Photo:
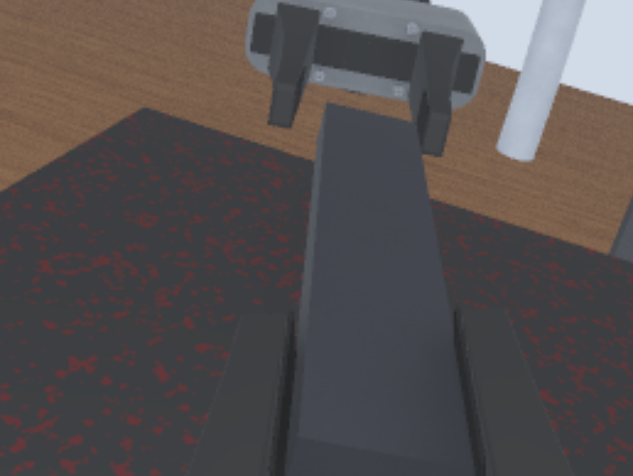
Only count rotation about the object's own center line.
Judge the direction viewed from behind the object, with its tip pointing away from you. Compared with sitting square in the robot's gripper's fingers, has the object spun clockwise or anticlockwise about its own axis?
Clockwise

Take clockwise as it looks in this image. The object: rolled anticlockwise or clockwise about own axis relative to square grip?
Clockwise

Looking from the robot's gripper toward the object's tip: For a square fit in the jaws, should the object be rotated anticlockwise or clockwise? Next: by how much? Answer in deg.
Anticlockwise, 16°

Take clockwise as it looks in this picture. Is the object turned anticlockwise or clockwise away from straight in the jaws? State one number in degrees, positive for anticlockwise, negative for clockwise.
-16

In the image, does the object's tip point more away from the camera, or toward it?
Away
